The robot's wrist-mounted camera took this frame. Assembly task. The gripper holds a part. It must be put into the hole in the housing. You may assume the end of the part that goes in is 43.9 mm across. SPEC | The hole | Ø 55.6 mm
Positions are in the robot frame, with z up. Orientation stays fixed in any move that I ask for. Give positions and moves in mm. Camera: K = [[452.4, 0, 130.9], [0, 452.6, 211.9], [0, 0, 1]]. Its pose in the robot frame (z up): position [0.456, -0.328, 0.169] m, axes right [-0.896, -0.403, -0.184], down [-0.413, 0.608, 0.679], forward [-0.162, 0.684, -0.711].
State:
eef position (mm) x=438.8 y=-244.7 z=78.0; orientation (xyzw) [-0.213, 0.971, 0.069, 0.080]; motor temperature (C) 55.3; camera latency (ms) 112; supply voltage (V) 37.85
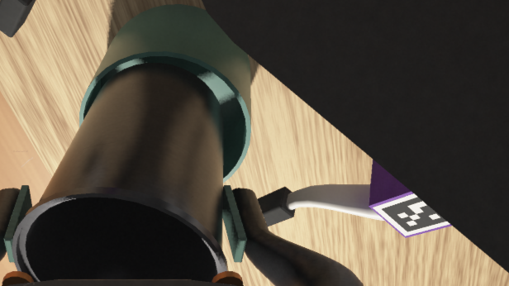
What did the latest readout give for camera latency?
112 ms
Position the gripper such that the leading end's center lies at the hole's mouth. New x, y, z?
x=435.5 y=-242.1 z=77.8
